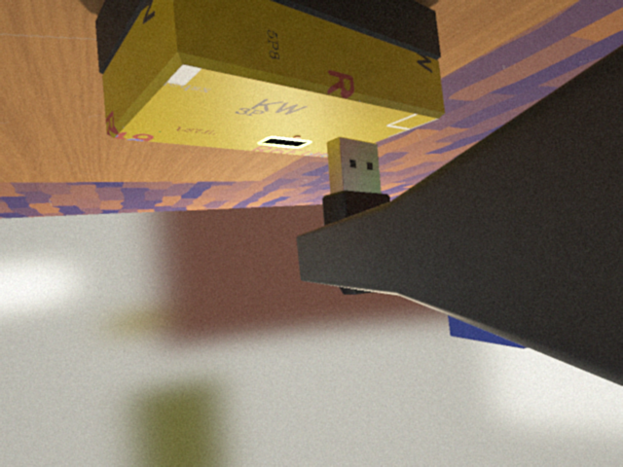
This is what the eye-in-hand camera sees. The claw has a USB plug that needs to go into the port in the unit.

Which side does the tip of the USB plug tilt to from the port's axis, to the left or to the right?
right
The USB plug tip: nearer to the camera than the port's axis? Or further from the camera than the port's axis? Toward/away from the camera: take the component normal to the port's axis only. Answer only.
nearer
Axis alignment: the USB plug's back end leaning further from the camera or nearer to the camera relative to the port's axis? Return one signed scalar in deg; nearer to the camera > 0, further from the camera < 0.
+2
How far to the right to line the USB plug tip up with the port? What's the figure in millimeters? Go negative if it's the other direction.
-16.6
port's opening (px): [285, 142]
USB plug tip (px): [352, 142]
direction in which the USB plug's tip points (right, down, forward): [-0.07, -0.99, 0.08]
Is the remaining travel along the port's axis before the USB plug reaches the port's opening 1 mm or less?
no
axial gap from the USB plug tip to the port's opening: 7.1 mm
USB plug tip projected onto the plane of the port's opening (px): [349, 111]
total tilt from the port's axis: 2°
